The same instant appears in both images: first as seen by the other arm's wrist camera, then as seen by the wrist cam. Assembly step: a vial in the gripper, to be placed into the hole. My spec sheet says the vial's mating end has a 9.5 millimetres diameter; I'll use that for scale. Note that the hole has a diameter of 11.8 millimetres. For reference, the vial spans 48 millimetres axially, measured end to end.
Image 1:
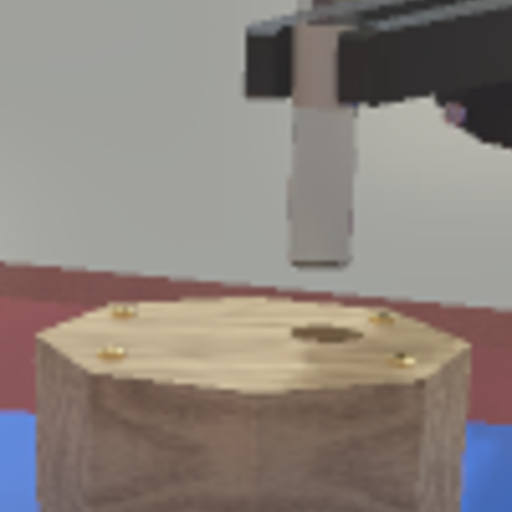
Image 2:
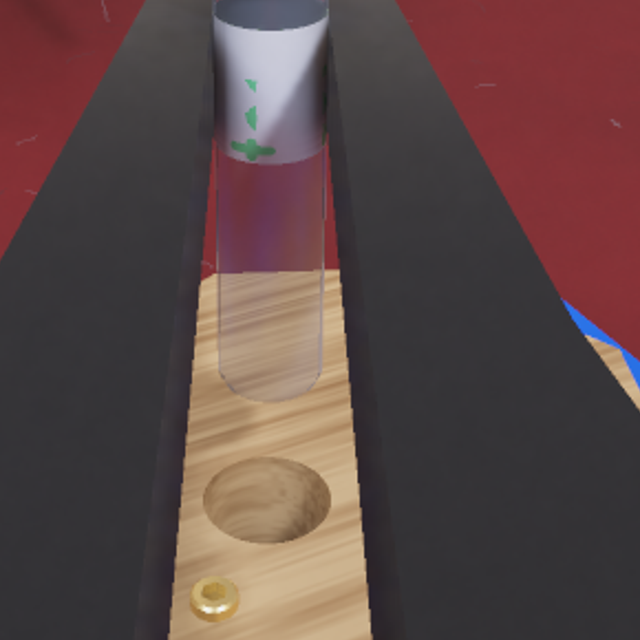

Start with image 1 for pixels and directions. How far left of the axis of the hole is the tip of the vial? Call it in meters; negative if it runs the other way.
+0.0015
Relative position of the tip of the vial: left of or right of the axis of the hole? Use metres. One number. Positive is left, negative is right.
+0.0015
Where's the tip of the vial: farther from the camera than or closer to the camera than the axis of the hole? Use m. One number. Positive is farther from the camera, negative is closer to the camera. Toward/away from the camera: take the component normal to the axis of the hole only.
-0.0028
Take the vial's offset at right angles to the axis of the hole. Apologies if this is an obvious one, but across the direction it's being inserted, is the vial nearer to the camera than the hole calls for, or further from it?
nearer
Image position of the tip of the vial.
[319, 264]
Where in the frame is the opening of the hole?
[326, 333]
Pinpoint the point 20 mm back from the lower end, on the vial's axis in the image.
[324, 131]
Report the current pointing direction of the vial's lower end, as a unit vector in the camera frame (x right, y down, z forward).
[-0.02, 0.96, 0.28]
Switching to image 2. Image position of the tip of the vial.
[270, 373]
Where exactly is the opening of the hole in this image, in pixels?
[267, 498]
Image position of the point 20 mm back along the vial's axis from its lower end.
[270, 177]
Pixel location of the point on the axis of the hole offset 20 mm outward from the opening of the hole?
[267, 310]
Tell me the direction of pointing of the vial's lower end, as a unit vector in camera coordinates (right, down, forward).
[0.00, 0.94, 0.33]
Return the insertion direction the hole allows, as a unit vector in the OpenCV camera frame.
[0.00, 0.94, 0.33]
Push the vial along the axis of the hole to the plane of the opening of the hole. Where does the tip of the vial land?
[270, 475]
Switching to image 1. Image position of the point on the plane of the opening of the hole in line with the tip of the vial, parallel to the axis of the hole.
[316, 337]
